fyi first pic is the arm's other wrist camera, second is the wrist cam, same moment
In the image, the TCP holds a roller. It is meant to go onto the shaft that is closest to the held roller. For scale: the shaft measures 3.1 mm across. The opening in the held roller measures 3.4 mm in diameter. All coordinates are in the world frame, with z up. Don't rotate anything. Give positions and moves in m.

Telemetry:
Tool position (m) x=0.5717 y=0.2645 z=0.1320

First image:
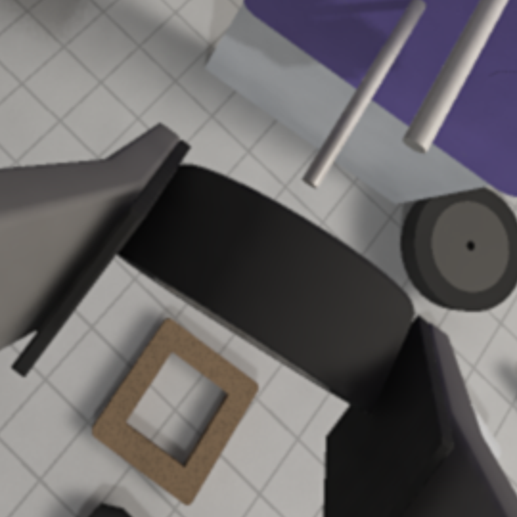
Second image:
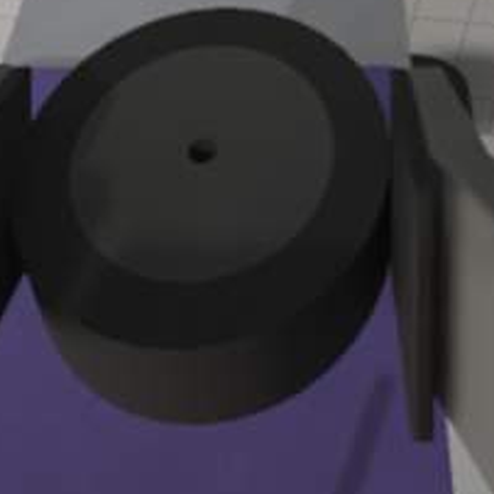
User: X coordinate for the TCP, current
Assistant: 0.5717
